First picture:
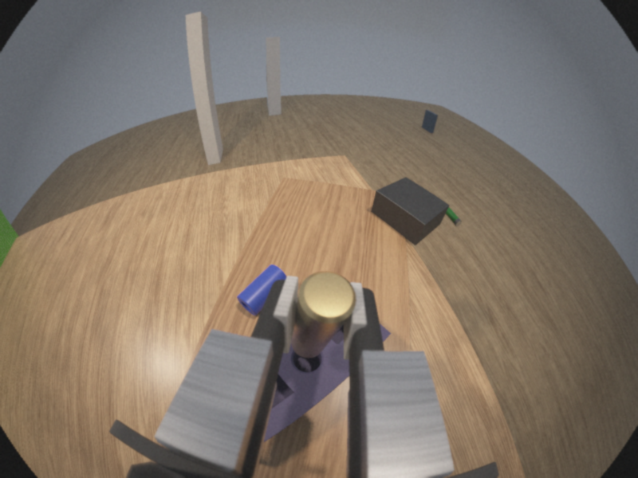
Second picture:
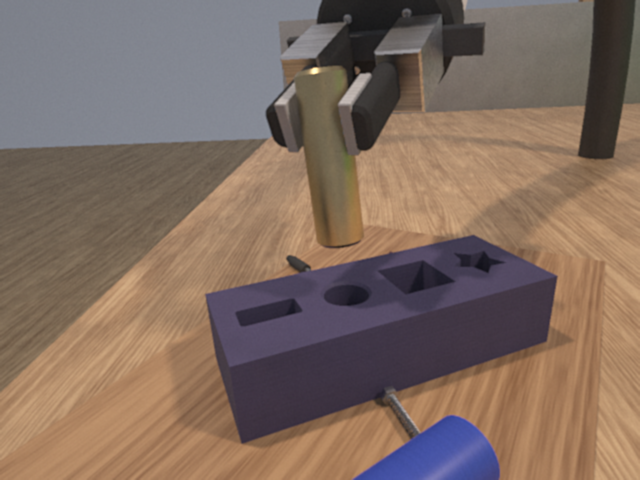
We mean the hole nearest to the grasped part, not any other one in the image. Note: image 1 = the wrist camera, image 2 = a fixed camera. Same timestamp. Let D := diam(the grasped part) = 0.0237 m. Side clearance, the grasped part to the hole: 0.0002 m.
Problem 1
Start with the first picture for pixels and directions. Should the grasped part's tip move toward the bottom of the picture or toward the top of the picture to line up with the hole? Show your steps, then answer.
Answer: Bottom at (307, 342), hole at (307, 358)
Gap along the axis ≈ 30.9 mm
Pushed straight in, it lands at (307, 353)
Its miss has a component of 4.9 px toward the top of the picture
Scale that way ≈ 1.13 px/mm
Offset = 4.9 / 1.13 = 4.3 mm
So: Down
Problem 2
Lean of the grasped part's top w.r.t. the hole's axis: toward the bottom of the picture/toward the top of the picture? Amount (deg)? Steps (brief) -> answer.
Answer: Bottom at (307, 342)
50 mm back along its center line: (317, 319)
If it were straight, that would be at (307, 313)
The difference has a component of 5.6 px toward the bottom of the picture
At about 1.74 px/mm, that's 5.6 / 1.74 = 3.2 mm
Its top leans asin(3.2 / 50) = 4° that way, so its bottom points toward the top of the picture
So: 4° down
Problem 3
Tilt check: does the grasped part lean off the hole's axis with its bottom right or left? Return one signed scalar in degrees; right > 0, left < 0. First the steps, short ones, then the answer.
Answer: Bottom at (307, 342)
50 mm back along its center line: (317, 319)
If it were straight, that would be at (307, 313)
The difference has a component of 10.6 px right
At about 1.95 px/mm, that's 10.6 / 1.95 = 5.4 mm
Its top leans asin(5.4 / 50) = 6° that way, so its bottom points left
So: -6
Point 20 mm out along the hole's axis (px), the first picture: (307, 352)
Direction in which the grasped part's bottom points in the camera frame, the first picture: [-0.15, 0.63, 0.76]
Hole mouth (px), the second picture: (346, 292)
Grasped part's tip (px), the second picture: (340, 242)
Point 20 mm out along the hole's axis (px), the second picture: (344, 258)
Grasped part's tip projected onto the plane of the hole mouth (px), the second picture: (342, 296)
